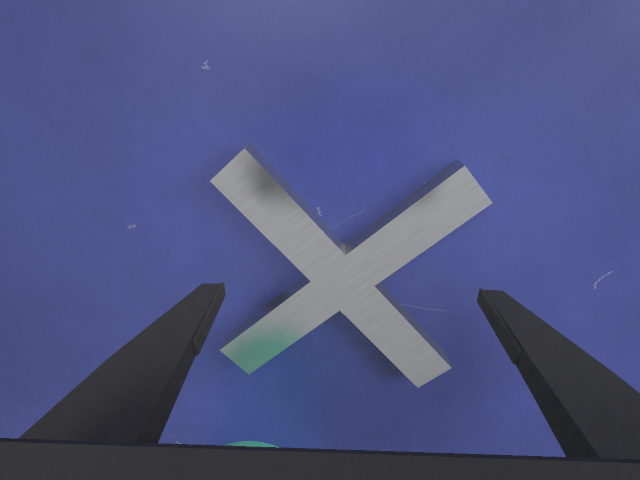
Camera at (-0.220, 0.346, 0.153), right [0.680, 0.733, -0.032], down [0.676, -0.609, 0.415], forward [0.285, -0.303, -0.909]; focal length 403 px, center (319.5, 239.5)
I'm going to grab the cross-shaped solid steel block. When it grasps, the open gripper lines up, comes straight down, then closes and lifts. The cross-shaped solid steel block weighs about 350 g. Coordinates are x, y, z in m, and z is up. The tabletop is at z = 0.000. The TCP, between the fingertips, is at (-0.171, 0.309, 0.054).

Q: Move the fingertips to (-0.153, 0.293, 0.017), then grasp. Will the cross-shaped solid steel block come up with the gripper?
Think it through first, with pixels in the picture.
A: Open fingertips: (255, 292) and (439, 296)
Their height above the table: 0.017 m
Way in: clear.
Between the pads: nothing. They close 0.007 m short of it.
Answer: No
